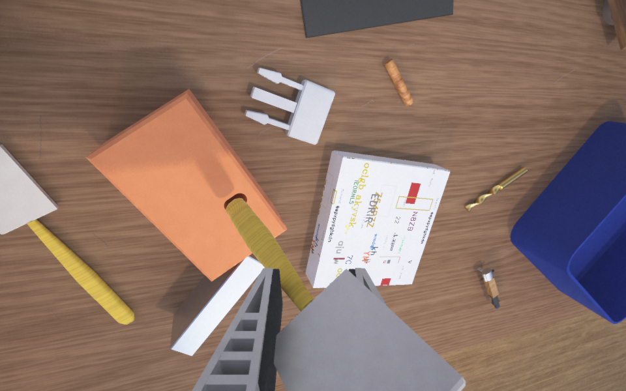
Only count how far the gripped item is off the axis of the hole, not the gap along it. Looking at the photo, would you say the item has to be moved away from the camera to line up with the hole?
Yes
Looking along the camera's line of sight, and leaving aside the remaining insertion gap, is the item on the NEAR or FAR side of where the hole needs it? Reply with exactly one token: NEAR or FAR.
NEAR
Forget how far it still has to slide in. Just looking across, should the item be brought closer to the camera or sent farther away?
farther away
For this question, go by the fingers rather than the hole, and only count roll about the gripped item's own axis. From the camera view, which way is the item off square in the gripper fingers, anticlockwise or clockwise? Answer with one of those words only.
anticlockwise
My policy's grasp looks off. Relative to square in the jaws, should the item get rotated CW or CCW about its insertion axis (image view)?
CW
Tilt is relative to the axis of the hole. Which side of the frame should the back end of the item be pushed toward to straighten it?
Left
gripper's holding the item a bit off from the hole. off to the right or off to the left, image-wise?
to the left
